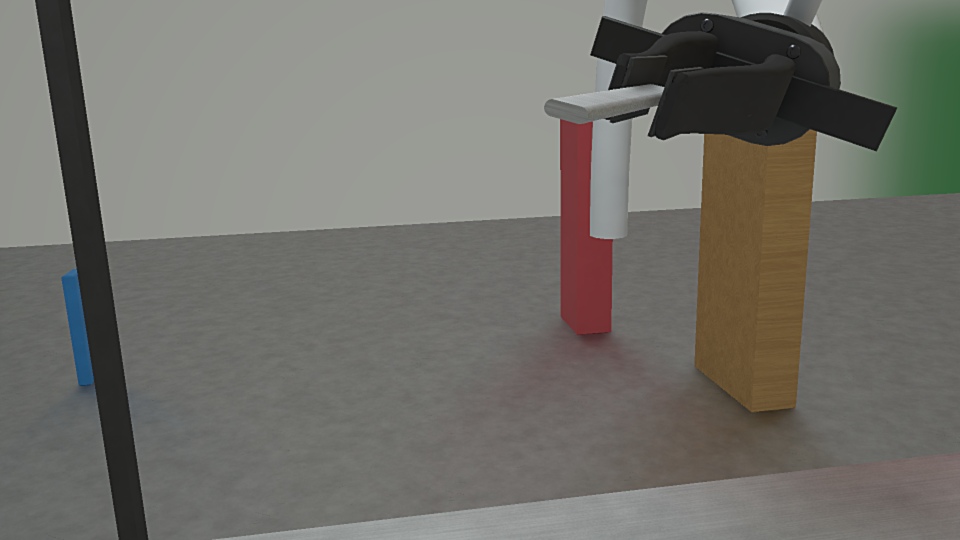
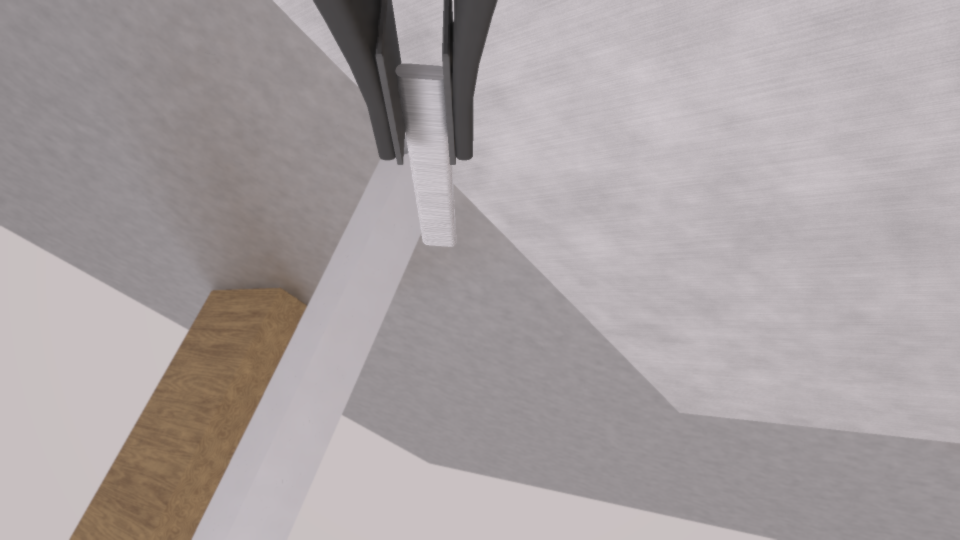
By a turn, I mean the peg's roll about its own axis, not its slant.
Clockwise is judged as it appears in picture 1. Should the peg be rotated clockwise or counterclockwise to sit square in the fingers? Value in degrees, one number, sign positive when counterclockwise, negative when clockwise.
-5

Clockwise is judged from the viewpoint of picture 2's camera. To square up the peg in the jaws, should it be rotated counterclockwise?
yes
